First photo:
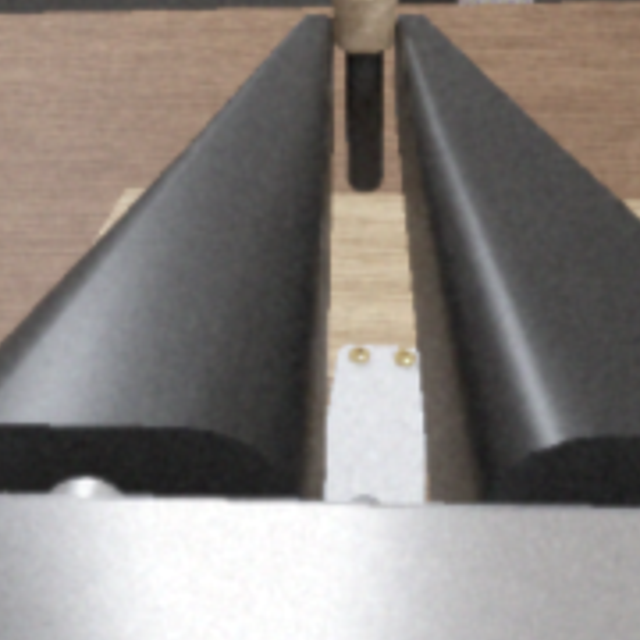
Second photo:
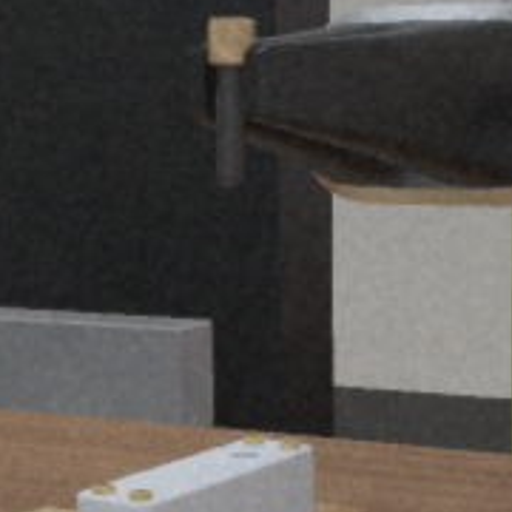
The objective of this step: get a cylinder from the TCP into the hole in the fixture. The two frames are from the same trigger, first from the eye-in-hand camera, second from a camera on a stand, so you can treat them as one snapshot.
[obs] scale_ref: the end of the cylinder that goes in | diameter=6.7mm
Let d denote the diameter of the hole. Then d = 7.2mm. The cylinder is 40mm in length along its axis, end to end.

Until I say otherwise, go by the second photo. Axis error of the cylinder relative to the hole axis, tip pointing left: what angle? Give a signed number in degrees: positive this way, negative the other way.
1.9
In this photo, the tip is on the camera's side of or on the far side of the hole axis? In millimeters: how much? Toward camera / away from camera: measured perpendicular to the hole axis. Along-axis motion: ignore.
camera's side, 2.9 mm
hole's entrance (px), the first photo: [364, 508]
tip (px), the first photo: [365, 191]
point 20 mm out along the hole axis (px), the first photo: [364, 422]
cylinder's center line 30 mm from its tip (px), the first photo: [363, 37]
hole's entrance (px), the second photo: [244, 455]
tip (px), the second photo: [229, 187]
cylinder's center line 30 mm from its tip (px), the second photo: [231, 60]
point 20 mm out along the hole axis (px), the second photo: [243, 376]
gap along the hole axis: 66.6 mm
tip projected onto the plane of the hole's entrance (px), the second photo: [235, 458]
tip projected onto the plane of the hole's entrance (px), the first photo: [367, 493]
